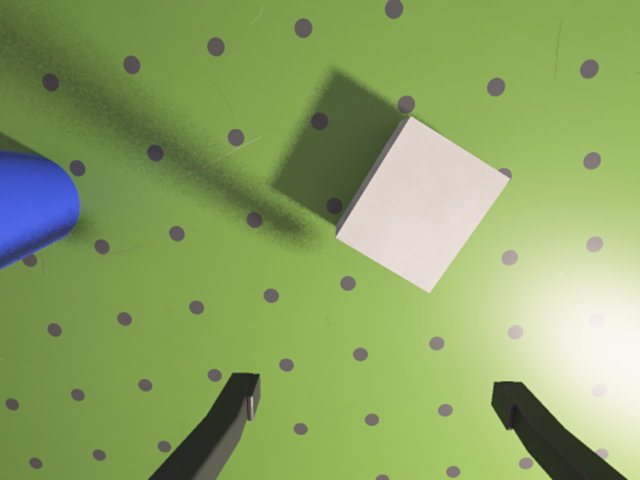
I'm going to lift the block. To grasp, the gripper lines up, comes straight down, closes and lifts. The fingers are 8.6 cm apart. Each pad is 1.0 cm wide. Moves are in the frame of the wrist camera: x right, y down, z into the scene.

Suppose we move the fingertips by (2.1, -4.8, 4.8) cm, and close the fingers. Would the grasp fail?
Yes
